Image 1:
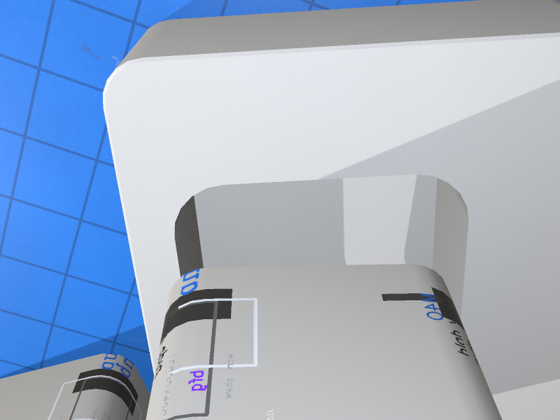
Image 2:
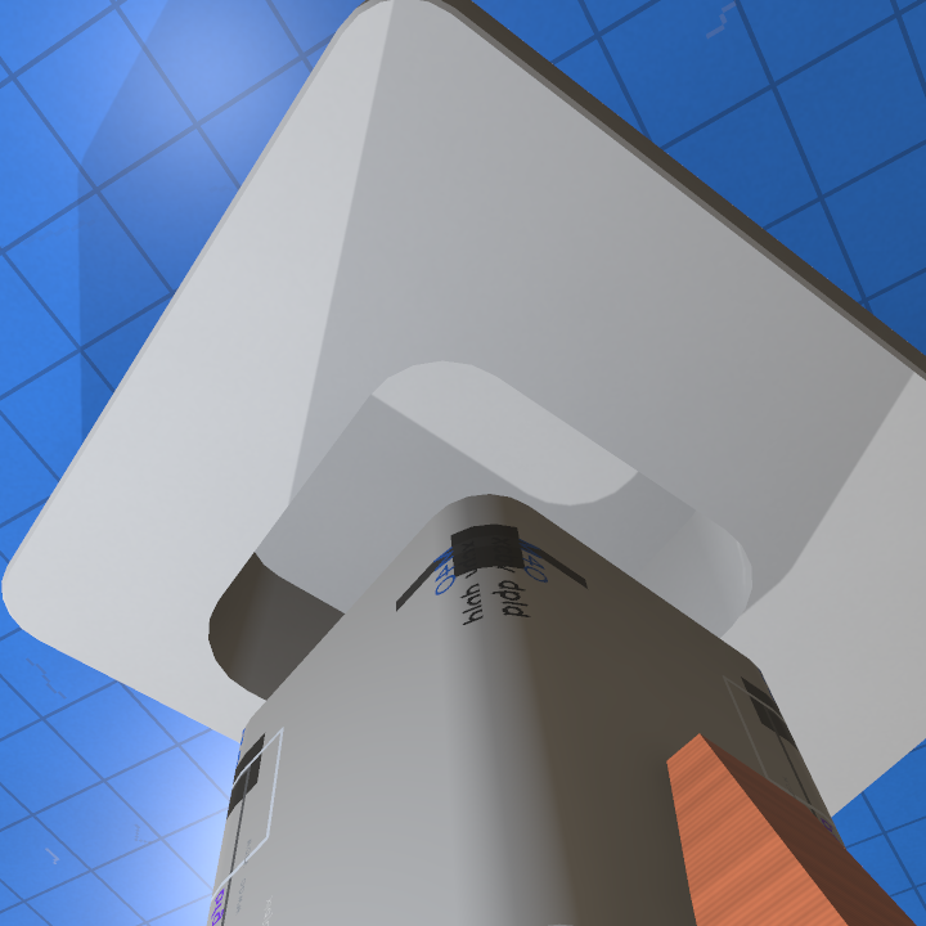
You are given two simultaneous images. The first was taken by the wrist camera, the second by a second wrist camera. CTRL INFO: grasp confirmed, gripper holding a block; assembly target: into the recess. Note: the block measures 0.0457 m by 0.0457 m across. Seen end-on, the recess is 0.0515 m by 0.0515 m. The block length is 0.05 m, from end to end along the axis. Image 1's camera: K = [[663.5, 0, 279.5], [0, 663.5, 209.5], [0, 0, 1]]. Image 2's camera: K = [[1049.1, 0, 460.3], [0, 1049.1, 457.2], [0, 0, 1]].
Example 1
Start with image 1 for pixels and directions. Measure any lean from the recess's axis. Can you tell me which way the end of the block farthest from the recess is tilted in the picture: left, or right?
Right

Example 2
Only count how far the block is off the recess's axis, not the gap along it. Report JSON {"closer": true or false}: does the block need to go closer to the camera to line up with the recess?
{"closer": true}

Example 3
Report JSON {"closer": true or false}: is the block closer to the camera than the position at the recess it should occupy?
{"closer": false}

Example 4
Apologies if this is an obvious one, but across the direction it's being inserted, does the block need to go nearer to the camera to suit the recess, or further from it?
nearer

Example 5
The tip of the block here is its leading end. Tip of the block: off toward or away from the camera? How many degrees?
Toward, 3°

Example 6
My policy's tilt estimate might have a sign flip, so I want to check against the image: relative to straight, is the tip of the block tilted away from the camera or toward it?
The tip is tilted toward the camera.

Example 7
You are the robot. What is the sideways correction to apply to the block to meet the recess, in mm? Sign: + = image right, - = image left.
+3.9 mm

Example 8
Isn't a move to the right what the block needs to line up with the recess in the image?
Yes

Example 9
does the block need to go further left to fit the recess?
no

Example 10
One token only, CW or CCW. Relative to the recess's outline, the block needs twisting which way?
CCW

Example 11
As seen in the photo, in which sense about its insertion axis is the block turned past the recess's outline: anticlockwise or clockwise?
clockwise

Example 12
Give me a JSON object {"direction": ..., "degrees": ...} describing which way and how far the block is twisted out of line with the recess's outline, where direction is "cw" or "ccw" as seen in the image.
{"direction": "cw", "degrees": 3}
